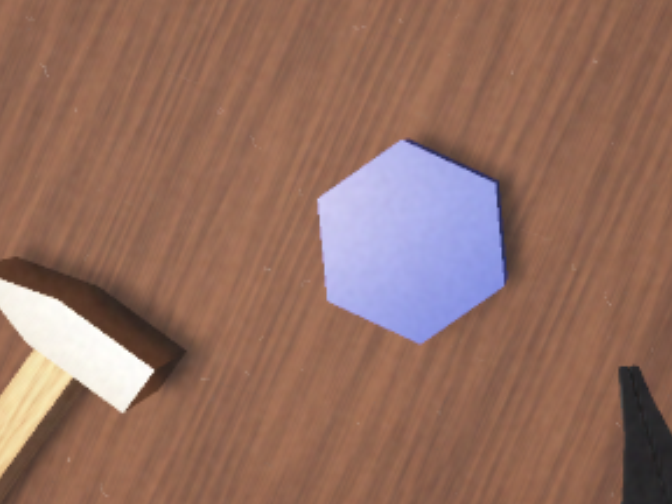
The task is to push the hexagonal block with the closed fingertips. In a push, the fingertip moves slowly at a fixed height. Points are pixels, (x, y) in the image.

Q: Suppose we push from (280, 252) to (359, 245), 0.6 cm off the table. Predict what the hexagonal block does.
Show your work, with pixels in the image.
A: In the image, it goes mostly right.
The center of mass is at (414, 239).
The push's line passes through the center of mass.
Pushing right, through the center of mass, slides it with almost no turn.
Answer: It slides along with almost no turn.
